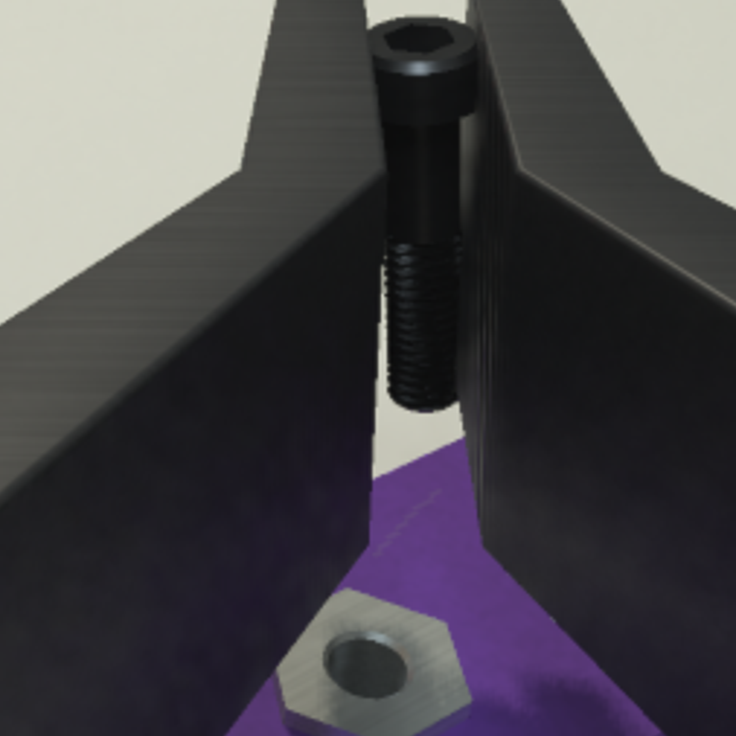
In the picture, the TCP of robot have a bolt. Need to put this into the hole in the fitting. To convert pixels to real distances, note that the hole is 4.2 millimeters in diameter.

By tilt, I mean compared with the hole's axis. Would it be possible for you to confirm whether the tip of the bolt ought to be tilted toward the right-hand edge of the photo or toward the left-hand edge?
It ought to be tilted toward the left-hand edge.

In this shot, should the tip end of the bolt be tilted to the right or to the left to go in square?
It should be tilted to the left.

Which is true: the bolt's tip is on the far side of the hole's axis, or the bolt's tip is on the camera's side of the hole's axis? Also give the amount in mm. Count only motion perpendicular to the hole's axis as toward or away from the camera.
Far side, 8 mm
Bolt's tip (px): [425, 392]
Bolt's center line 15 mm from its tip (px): [420, 134]
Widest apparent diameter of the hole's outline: 82 px
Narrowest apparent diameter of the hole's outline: 58 px
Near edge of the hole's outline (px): [362, 693]
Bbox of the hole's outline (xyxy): [328, 634, 408, 694]
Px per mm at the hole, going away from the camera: 13.8
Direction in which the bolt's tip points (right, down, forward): [0.06, 0.88, 0.47]
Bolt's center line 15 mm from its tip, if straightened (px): [475, 145]
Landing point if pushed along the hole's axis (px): [389, 567]
